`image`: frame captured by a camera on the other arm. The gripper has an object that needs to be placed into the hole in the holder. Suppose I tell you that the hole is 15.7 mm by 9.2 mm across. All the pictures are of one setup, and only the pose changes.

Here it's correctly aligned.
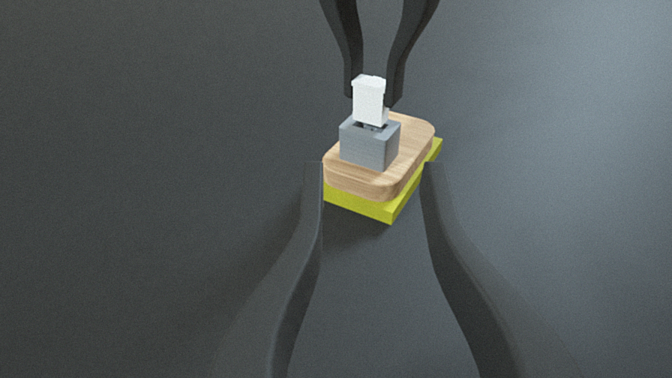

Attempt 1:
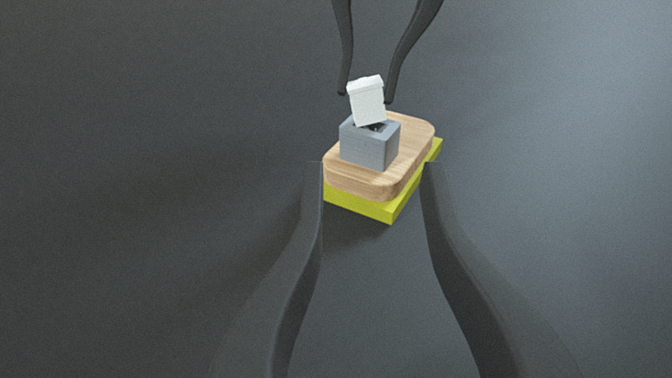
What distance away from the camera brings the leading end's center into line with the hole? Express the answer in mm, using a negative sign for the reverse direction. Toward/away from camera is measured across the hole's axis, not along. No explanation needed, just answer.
-1.8

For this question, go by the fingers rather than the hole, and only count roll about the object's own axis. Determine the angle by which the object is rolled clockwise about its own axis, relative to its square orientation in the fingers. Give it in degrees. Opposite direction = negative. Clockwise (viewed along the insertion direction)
-15

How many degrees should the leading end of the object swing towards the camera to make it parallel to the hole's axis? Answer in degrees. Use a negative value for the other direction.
-1
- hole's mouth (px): (370, 124)

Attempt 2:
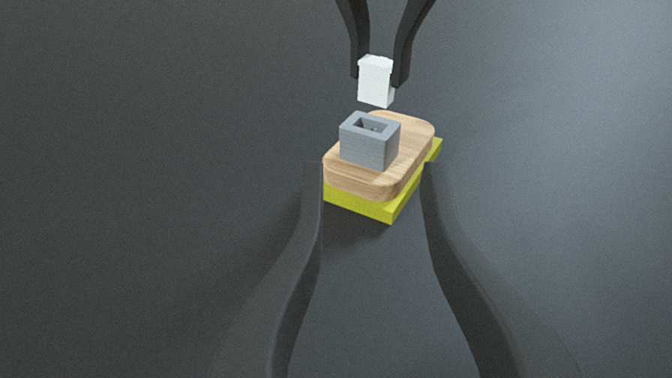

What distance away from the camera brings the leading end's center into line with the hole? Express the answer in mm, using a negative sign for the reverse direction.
-4.7

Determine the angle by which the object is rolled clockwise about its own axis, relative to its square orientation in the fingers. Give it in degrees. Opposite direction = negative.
0

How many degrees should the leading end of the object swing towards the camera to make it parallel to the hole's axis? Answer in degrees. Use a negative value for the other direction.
+1
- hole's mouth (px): (370, 124)

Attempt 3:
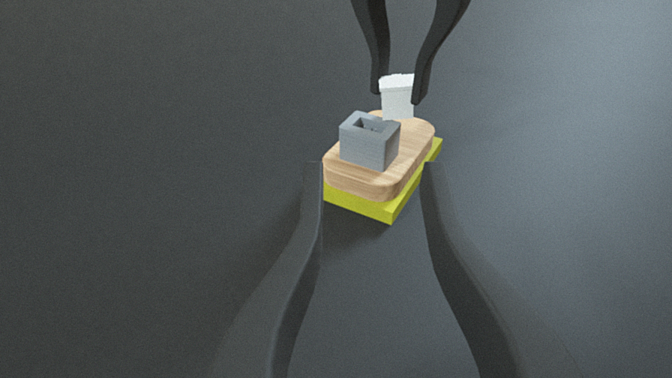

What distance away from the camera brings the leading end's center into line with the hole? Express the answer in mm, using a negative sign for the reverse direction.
-9.1

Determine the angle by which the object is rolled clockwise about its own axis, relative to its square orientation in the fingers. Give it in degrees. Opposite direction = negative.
-27

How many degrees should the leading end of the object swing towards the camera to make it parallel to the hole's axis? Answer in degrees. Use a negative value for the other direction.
+11
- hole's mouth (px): (370, 124)

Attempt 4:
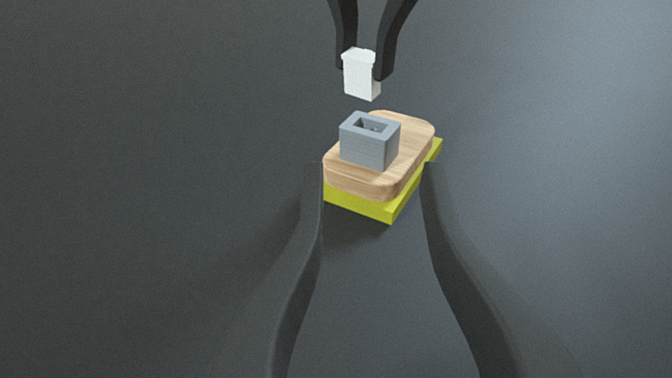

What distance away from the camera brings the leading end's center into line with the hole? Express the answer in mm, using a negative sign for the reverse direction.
-6.6

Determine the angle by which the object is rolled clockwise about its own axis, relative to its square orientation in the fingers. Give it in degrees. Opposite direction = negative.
0

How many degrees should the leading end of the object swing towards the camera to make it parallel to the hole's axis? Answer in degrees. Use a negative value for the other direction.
+5
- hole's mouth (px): (370, 124)

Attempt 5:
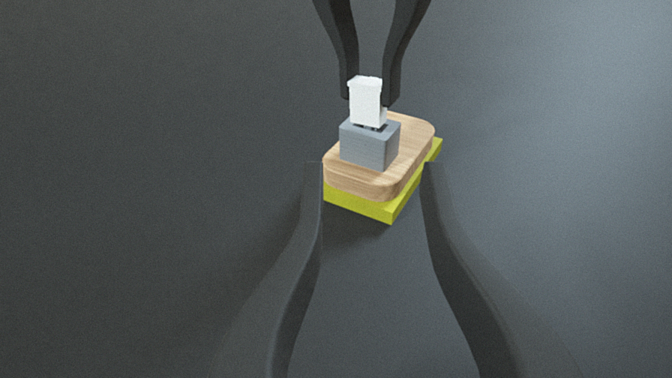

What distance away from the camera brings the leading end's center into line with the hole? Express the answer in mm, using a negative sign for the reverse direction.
+5.0

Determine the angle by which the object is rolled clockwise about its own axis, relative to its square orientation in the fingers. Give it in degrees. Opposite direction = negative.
0

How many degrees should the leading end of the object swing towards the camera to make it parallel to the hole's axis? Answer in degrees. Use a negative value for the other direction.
-4
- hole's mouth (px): (370, 124)

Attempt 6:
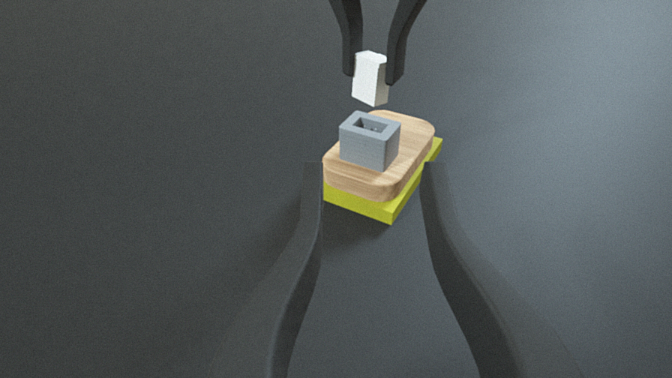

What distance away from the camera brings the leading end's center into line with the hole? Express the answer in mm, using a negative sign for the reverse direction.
+1.8

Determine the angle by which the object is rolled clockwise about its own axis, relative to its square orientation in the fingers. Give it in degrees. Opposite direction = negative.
+21

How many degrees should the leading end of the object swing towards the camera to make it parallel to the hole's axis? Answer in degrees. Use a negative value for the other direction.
-6
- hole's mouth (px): (370, 124)

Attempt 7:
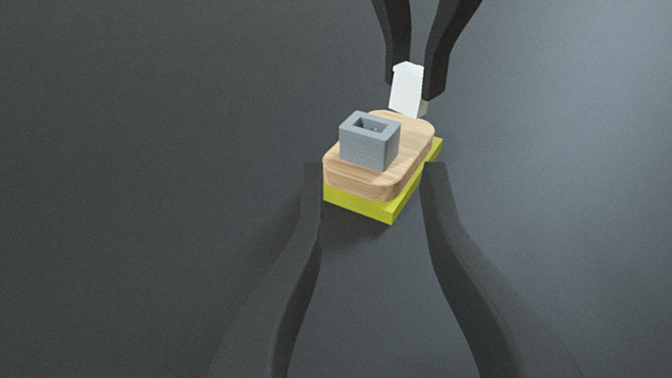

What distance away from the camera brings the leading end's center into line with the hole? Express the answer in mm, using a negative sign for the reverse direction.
+5.3

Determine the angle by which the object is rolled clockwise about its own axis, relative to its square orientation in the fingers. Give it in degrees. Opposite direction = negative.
-6

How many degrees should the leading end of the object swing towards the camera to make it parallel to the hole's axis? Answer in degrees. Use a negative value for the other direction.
-2
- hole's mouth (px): (370, 124)
